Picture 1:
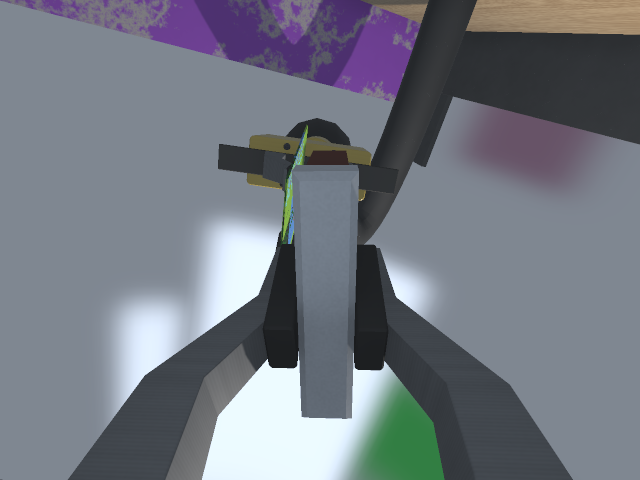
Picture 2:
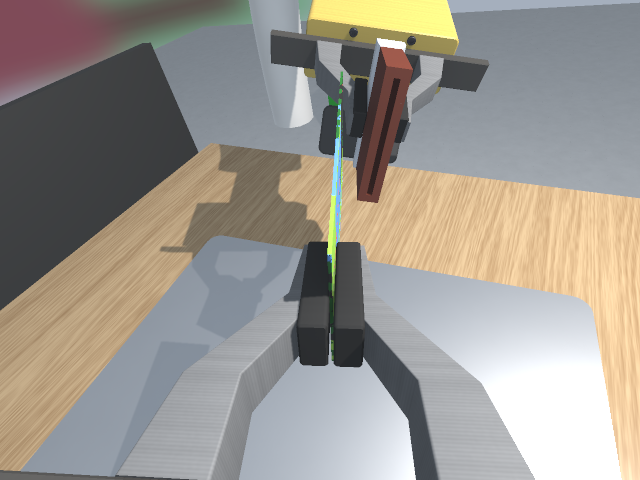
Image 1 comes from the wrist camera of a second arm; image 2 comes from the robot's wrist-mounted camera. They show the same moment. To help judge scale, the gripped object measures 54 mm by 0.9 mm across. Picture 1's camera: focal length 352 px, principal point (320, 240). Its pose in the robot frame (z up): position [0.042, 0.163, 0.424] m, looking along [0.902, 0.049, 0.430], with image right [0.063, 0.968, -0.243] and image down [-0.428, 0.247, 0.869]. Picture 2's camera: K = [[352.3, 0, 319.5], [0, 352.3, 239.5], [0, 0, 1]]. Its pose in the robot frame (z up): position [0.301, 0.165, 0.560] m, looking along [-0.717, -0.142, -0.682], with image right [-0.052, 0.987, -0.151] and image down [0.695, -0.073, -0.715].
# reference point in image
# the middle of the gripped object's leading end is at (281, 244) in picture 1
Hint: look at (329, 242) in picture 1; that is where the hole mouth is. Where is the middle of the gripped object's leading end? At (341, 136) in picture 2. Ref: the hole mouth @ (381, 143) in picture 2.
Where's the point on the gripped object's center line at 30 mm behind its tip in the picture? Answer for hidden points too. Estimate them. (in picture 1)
(291, 211)
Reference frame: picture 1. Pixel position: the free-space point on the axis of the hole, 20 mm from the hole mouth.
(330, 224)
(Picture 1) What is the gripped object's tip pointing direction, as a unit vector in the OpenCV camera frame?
[-0.05, 0.50, -0.86]
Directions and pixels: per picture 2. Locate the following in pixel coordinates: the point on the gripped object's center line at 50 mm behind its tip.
(336, 221)
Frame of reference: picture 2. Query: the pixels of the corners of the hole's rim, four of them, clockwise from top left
(393, 78), (400, 78), (371, 195), (366, 194)
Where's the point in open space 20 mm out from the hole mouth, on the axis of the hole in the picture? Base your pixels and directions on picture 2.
(385, 164)
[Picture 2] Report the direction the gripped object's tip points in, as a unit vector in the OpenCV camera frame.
[0.07, -0.75, 0.66]
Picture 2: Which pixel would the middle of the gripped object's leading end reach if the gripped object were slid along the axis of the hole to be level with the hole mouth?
(341, 127)
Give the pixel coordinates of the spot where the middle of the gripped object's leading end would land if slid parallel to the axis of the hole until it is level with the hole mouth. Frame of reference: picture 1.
(277, 254)
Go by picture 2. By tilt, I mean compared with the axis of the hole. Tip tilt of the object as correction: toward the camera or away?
As correction, the tip should be tilted 9° away from the camera.
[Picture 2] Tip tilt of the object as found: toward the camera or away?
As found, the tip is tilted 9° toward the camera.
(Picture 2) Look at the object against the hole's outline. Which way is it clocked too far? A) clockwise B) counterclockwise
B
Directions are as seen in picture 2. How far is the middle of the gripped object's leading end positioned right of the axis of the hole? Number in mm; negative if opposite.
-17.1
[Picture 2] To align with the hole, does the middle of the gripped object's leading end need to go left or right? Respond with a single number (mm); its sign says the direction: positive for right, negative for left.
17.1
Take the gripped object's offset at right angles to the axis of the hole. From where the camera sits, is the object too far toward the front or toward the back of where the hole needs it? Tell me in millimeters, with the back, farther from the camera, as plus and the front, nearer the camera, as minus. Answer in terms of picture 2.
-9.4 mm
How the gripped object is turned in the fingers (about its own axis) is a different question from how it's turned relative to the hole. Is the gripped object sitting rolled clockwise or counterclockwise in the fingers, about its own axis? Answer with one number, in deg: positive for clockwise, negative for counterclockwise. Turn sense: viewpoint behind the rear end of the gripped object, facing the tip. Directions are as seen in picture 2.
0
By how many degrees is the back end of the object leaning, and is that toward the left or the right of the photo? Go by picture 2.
2°, toward the left.
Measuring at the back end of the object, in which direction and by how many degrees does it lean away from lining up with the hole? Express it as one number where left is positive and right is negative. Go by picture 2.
+2°
